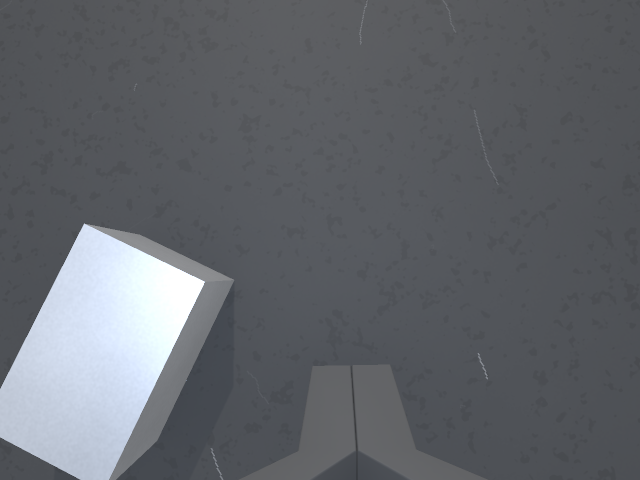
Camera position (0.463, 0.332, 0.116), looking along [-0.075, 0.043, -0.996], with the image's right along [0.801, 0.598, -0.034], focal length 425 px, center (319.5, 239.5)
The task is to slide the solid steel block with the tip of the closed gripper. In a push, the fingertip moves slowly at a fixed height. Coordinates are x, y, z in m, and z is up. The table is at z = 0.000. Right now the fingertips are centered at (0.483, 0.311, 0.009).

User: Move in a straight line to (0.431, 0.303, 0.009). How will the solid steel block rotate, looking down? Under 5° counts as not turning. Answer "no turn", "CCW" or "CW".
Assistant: CCW
